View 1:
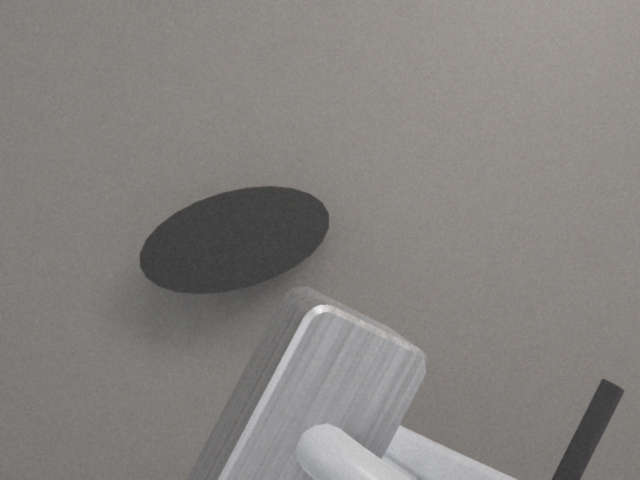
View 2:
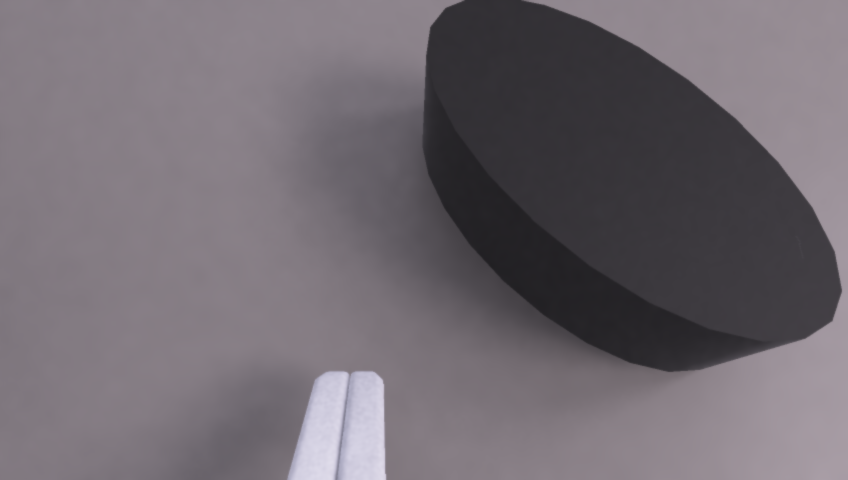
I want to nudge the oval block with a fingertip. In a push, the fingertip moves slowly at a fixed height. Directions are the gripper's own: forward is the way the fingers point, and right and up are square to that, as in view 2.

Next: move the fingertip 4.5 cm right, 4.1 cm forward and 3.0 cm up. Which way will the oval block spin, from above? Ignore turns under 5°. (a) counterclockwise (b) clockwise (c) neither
b

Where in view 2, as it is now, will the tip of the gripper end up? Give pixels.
(582, 125)

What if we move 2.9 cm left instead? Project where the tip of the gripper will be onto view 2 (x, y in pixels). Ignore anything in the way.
(170, 385)
